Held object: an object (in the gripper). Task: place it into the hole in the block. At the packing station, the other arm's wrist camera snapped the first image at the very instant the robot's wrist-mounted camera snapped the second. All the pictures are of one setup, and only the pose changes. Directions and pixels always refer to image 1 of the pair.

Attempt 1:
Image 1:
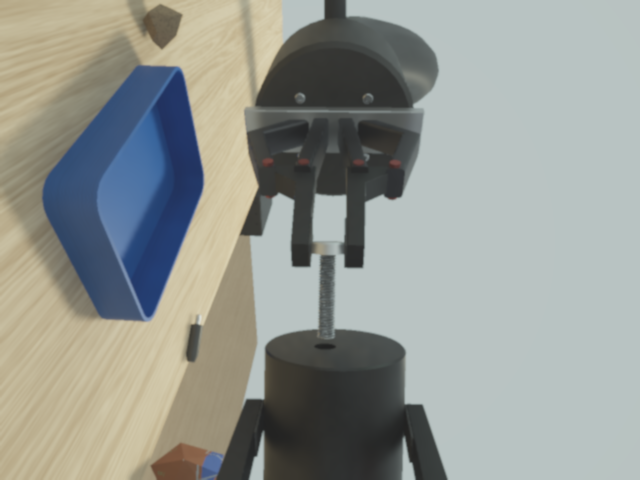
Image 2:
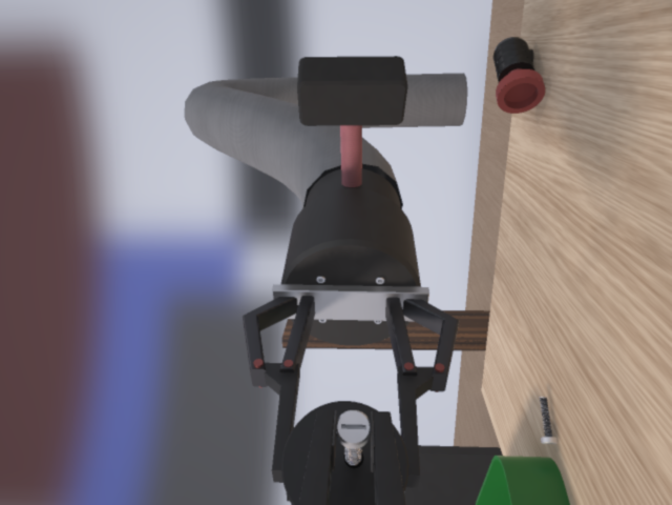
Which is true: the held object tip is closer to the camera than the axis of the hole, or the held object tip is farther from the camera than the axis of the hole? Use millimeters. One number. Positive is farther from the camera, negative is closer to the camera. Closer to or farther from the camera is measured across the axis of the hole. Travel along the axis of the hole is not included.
0.5

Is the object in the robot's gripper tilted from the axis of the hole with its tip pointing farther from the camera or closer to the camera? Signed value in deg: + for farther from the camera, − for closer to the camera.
0

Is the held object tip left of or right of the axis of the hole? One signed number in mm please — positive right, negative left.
0.3
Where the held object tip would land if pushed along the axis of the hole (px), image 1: [325, 346]
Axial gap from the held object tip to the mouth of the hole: 3.1 mm

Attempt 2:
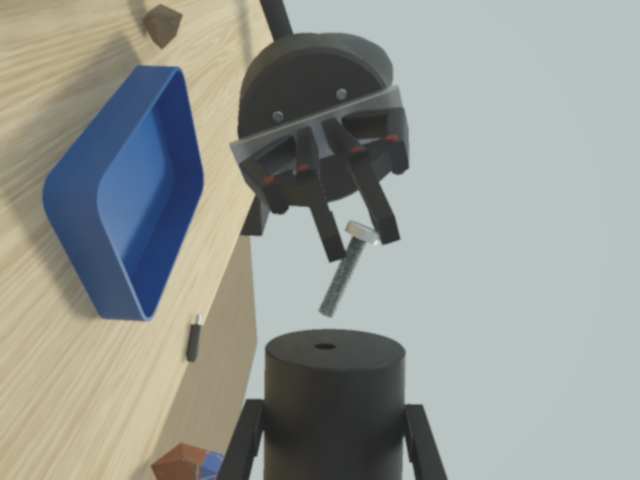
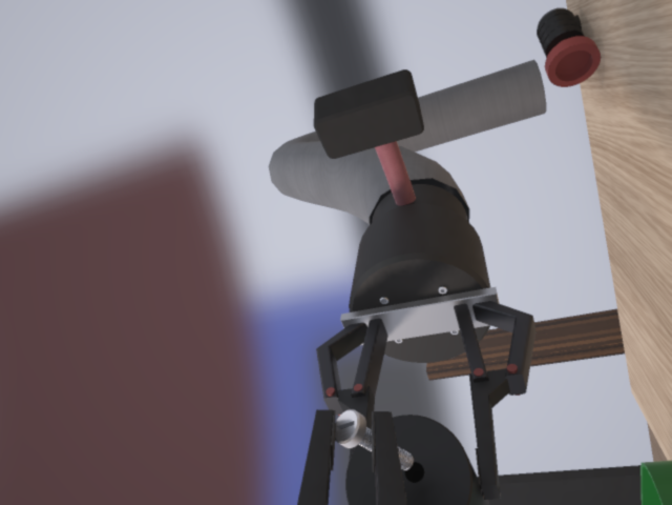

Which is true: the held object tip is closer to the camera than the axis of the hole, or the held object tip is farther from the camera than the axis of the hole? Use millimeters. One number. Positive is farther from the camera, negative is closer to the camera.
0.0

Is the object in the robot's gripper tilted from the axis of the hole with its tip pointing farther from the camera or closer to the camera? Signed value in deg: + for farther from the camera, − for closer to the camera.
5

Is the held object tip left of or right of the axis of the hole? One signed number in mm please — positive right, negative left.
0.0
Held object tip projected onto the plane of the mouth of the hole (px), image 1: [324, 346]
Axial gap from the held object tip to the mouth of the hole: 11.2 mm

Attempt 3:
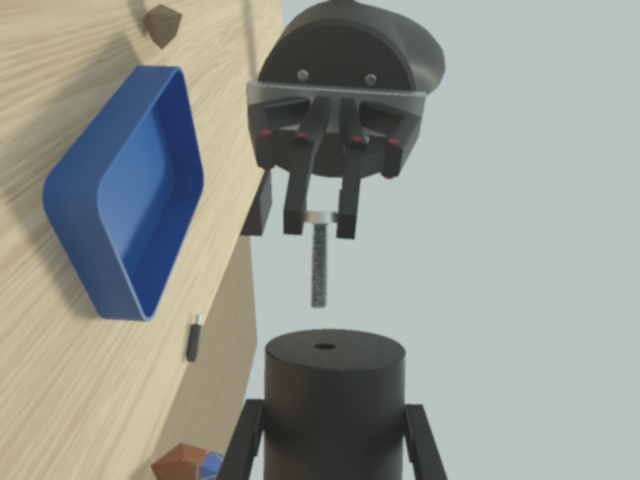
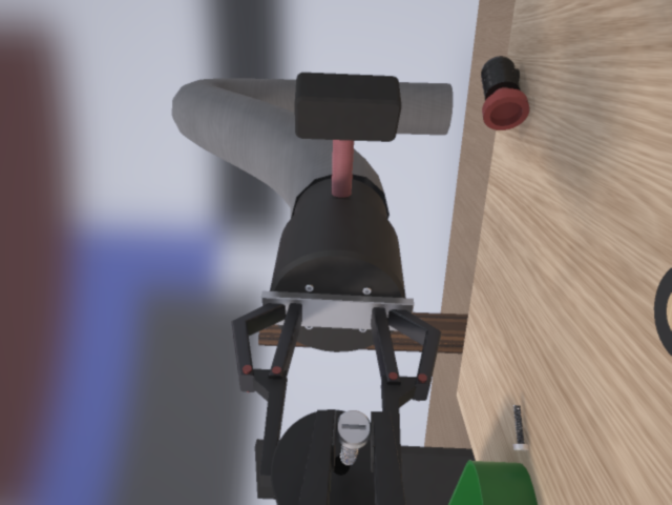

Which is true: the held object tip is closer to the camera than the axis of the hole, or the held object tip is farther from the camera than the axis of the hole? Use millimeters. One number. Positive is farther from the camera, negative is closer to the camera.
0.5

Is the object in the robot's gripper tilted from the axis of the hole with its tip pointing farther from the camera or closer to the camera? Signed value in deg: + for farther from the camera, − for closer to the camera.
0

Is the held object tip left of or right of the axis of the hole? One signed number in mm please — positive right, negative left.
-2.4
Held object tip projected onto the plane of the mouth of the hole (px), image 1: [318, 345]
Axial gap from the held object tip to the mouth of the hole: 13.4 mm
